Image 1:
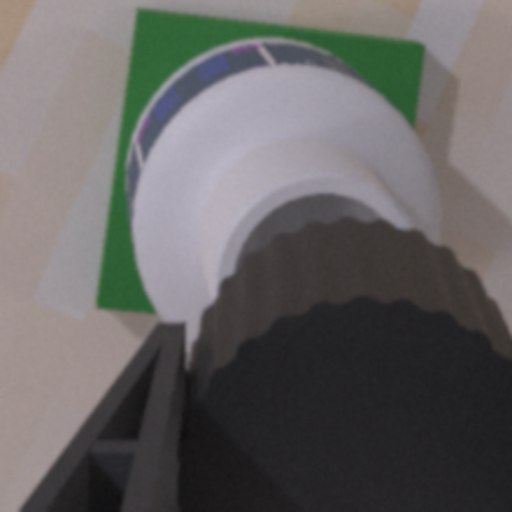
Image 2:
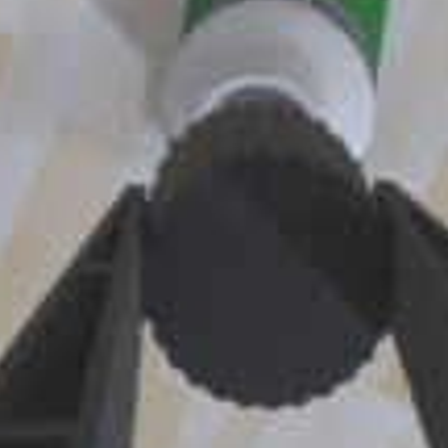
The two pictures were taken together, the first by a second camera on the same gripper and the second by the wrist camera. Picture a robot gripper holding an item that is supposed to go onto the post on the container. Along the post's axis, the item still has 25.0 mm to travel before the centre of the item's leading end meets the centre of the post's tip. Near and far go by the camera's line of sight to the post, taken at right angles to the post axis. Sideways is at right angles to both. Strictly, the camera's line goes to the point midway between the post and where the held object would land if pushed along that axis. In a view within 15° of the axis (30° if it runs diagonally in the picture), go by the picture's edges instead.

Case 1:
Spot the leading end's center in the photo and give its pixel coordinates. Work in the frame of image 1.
[351, 378]
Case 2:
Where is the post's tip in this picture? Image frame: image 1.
[321, 282]
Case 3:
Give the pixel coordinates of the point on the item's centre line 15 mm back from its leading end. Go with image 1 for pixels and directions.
[363, 457]
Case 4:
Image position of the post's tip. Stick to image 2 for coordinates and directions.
[259, 145]
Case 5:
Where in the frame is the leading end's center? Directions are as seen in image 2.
[258, 209]
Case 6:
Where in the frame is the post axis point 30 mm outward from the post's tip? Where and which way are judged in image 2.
[241, 226]
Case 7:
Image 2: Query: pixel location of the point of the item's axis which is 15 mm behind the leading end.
[266, 261]
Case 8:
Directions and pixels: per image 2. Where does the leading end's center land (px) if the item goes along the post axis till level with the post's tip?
[270, 145]
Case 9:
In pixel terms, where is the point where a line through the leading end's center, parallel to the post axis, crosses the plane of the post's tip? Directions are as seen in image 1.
[304, 284]
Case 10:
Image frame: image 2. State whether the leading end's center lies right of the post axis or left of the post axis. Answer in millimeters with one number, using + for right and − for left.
1.7
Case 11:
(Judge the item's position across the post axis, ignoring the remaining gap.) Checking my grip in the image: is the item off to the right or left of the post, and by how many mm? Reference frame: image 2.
Right, 1.7 mm
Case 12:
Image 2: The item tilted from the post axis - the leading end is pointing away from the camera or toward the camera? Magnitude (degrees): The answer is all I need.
away, 2.1 degrees
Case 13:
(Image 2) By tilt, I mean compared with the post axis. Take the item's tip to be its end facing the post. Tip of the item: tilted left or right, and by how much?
Left by 8.0°
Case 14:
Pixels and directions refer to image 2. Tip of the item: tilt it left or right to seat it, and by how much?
Right by 8.0°
